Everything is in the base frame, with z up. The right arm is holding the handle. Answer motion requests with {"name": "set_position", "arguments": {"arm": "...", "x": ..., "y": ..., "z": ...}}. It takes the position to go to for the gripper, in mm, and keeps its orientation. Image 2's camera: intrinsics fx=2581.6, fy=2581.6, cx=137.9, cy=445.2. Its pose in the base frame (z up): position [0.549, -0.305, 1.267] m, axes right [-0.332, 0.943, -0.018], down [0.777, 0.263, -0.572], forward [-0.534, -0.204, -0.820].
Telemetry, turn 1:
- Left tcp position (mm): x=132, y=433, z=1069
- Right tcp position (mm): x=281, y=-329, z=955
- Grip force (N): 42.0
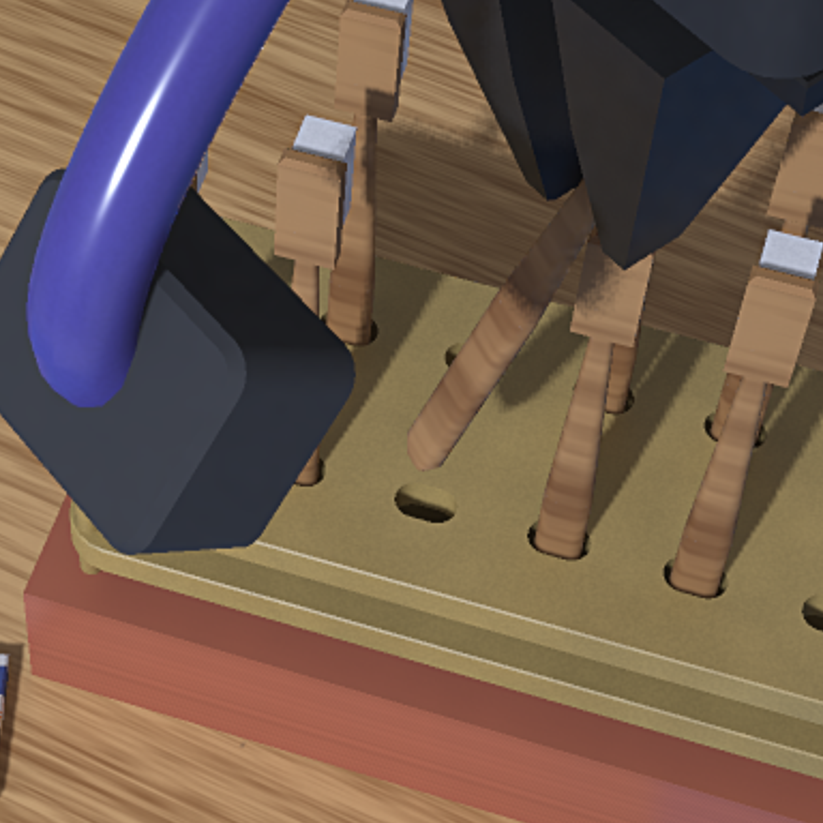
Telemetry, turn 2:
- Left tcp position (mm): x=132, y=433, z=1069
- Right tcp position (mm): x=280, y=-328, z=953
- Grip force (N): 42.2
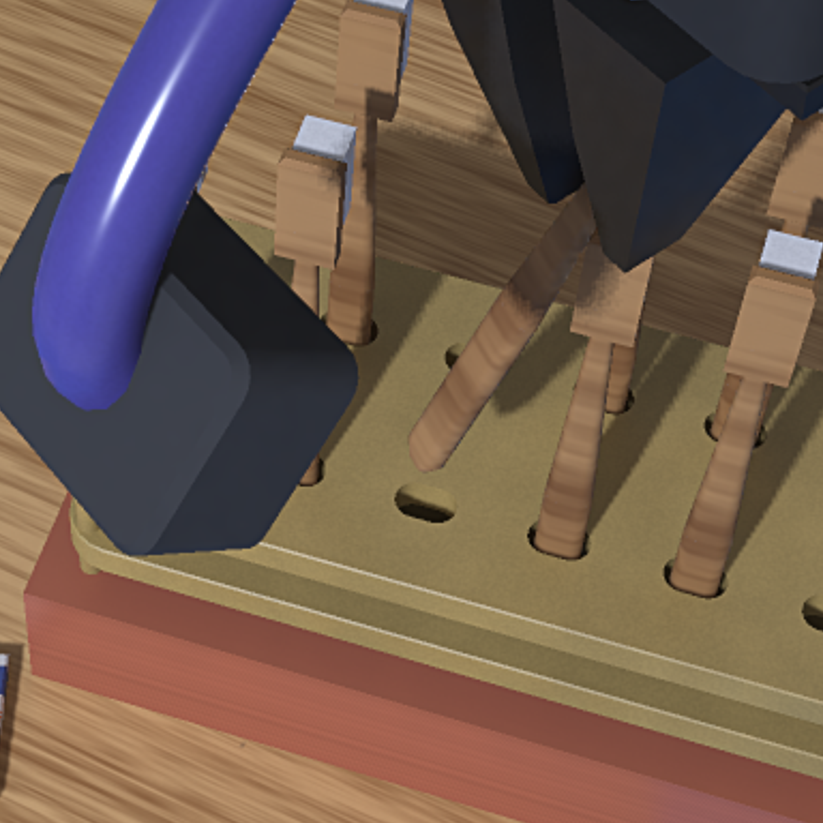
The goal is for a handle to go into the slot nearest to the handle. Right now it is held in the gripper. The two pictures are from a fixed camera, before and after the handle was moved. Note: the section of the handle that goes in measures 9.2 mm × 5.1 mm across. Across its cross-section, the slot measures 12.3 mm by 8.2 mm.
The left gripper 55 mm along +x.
{"name": "set_position", "arguments": {"arm": "left", "x": 187, "y": 433, "z": 1069}}
